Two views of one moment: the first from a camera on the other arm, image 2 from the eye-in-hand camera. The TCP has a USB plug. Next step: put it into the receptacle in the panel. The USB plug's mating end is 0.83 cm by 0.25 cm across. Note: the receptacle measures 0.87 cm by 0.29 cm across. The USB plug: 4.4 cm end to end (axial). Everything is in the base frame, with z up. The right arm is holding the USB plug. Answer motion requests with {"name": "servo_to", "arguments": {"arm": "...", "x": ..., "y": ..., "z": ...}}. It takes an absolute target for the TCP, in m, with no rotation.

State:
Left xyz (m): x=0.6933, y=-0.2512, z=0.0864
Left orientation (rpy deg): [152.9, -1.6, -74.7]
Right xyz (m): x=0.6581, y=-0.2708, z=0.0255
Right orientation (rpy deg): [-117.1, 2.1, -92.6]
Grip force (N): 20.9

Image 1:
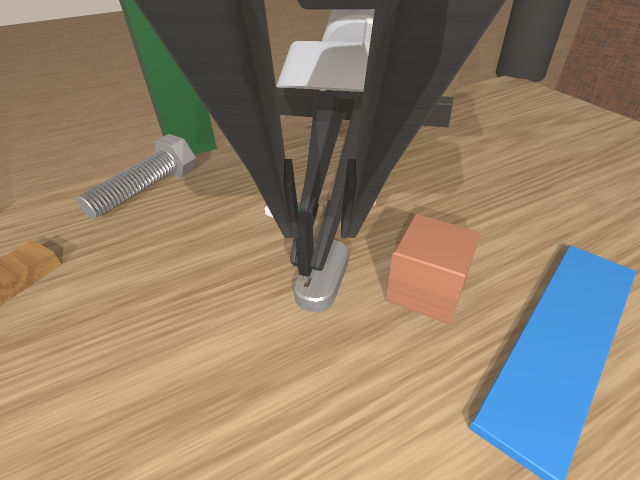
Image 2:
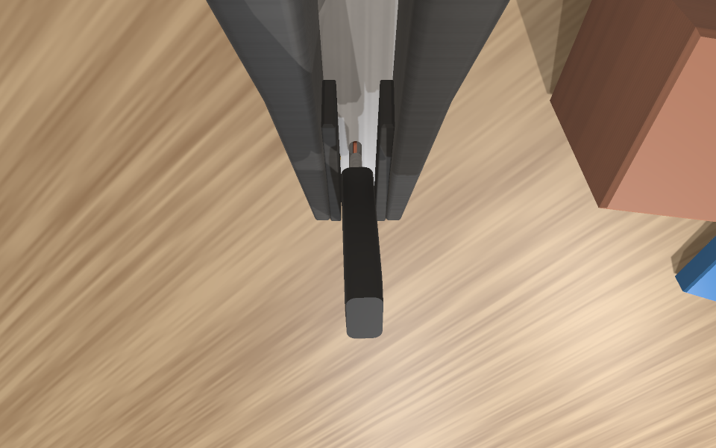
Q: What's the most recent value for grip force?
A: 20.9 N

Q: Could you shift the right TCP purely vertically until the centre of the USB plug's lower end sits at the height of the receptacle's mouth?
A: {"name": "servo_to", "arguments": {"arm": "right", "x": 0.6581, "y": -0.2708, "z": 0.0219}}
